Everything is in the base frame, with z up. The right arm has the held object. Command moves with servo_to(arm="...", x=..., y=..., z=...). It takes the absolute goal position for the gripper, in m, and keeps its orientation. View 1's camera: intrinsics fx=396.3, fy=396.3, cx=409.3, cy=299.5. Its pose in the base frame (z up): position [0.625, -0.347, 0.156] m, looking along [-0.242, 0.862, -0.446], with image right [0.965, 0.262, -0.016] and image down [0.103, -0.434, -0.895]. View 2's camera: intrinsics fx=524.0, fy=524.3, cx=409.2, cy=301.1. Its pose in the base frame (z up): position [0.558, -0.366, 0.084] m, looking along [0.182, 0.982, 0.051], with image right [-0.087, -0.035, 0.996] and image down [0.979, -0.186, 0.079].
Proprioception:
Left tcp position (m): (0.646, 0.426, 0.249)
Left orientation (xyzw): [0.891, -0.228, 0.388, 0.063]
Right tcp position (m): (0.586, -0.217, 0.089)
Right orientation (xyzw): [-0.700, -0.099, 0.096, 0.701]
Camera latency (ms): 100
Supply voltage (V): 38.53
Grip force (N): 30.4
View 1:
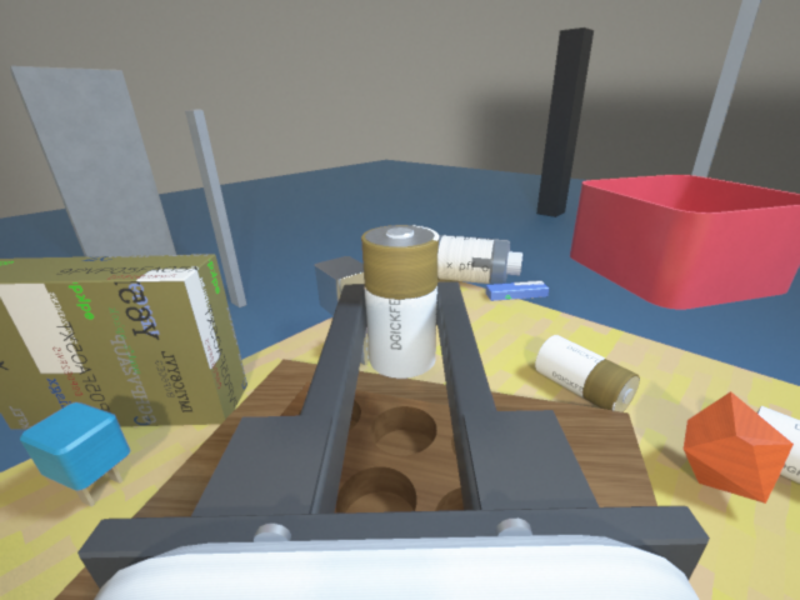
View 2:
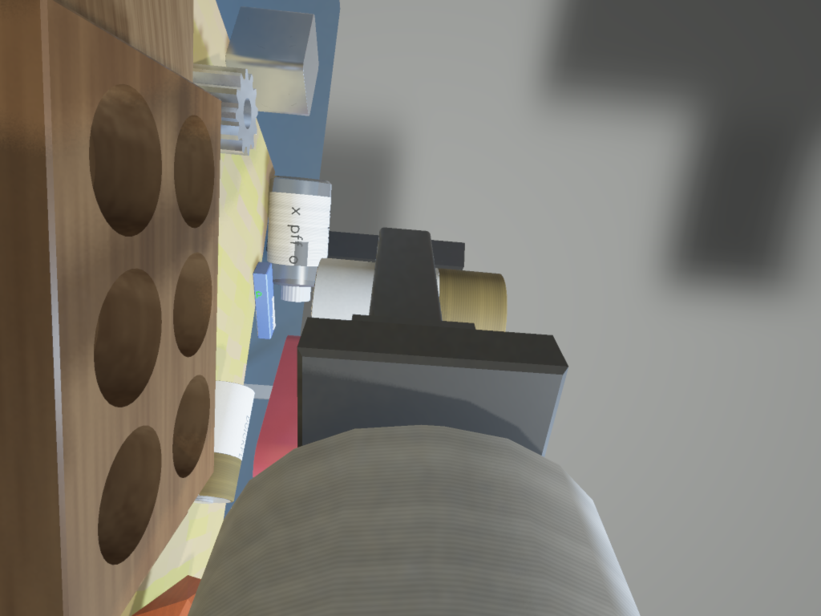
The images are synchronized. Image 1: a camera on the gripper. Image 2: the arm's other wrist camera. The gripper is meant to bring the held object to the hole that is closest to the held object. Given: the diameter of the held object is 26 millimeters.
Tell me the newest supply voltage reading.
38.53 V
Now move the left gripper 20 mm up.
servo_to(arm="left", x=0.646, y=0.426, z=0.269)
